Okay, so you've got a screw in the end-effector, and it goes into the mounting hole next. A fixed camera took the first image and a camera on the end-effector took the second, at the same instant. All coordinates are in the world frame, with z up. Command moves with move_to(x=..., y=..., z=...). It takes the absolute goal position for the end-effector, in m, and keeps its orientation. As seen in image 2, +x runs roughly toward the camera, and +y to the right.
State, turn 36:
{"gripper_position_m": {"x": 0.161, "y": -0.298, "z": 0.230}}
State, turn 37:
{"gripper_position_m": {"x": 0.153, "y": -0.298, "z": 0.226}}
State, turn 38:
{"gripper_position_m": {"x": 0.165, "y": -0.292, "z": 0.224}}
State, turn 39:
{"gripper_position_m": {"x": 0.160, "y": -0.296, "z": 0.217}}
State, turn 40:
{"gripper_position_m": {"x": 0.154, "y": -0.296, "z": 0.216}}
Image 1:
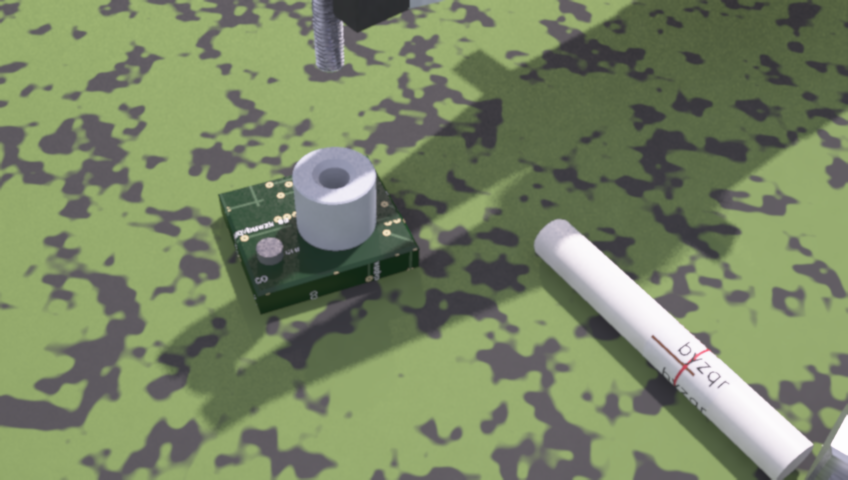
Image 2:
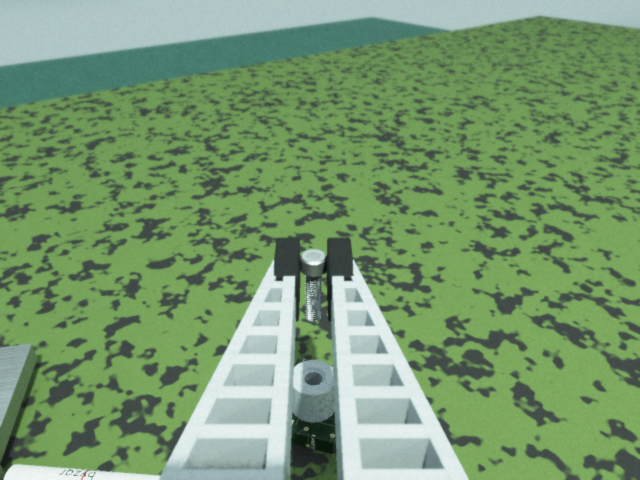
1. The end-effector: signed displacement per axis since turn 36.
{"x": -0.007, "y": 0.002, "z": -0.014}
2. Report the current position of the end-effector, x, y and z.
{"x": 0.154, "y": -0.296, "z": 0.216}
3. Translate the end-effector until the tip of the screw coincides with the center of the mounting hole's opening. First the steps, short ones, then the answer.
Now at {"x": 0.154, "y": -0.296, "z": 0.216}
Move by {"x": 0.000, "y": 0.000, "z": -0.031}
x: 0.154 + 0.000 = 0.154
y: -0.296 + 0.000 = -0.296
z: 0.216 - 0.031 = 0.185
Answer: move_to(x=0.154, y=-0.296, z=0.185)
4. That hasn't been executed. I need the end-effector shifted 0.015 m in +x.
move_to(x=0.169, y=-0.296, z=0.216)
